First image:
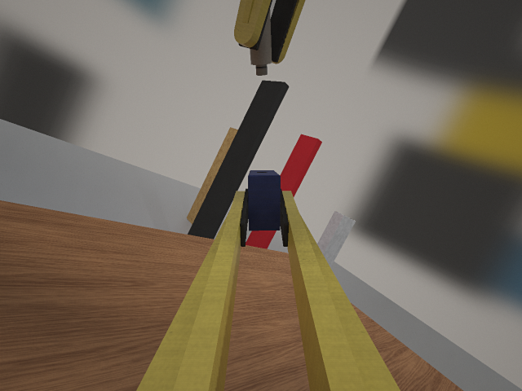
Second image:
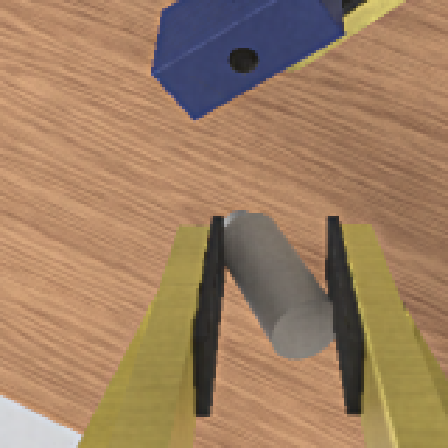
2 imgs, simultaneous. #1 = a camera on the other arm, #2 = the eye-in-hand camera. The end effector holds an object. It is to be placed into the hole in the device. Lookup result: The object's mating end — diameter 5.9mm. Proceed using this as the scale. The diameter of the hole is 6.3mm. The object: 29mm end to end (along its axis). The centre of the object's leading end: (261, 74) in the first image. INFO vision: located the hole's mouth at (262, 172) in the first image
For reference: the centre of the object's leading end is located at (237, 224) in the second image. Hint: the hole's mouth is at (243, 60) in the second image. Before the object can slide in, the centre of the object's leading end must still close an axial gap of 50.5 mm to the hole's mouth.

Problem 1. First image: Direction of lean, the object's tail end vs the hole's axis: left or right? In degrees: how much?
3.0° left
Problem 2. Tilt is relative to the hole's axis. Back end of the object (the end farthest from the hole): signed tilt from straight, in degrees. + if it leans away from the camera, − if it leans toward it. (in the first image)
-22.9°
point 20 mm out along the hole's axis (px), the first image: (261, 135)
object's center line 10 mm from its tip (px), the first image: (260, 52)
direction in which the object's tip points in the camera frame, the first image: [0.06, 0.85, 0.53]
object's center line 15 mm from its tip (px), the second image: (269, 273)
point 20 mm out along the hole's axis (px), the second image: (241, 117)
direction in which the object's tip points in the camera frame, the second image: [-0.37, -0.51, 0.77]
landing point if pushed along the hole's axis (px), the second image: (242, 59)
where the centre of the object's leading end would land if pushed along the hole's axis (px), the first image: (262, 172)
